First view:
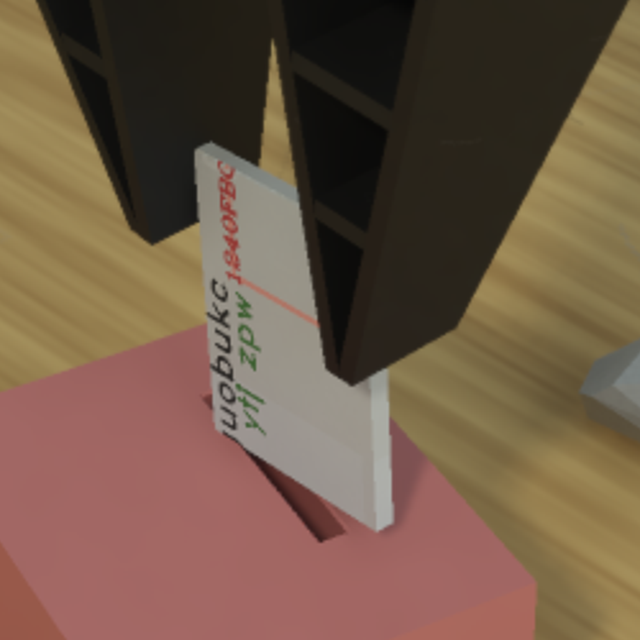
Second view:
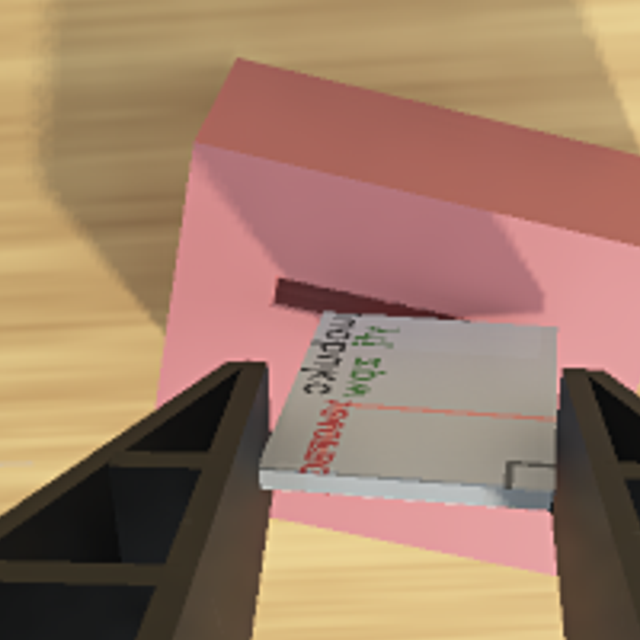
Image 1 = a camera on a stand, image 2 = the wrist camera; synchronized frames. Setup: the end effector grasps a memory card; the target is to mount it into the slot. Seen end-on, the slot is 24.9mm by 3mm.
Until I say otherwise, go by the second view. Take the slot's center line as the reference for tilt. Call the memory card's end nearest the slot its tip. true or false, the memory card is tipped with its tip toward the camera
false
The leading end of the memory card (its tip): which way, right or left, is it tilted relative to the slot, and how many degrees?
Right, 5.6°
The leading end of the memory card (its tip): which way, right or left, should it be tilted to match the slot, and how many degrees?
Left, 5.6°
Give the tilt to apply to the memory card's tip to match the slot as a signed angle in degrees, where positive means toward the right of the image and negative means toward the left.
-5.6°
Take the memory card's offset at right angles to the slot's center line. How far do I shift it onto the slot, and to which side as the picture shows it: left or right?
4.8 mm to the left
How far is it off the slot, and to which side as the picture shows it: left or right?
4.8 mm to the right
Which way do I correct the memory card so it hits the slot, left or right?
left
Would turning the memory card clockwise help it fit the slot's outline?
Yes.
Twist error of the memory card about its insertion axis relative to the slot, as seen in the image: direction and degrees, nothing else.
counterclockwise 12.6°
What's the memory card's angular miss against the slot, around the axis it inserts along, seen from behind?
12.6 degrees counterclockwise
